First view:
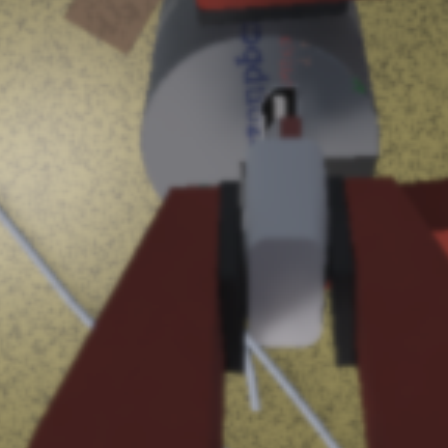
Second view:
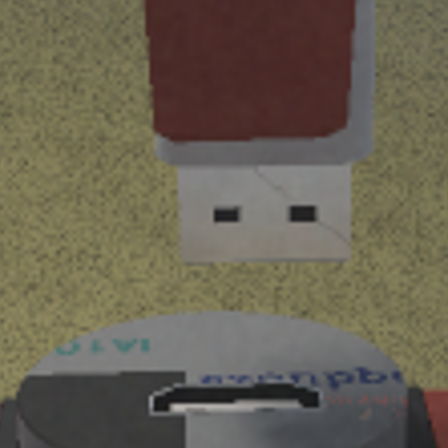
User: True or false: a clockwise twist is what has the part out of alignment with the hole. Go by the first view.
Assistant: True

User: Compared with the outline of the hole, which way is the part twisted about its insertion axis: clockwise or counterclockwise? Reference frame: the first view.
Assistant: It's twisted clockwise.

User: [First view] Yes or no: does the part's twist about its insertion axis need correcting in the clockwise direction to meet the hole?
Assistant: No

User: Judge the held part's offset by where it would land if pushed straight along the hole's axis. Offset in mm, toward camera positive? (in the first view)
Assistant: 2.8 mm
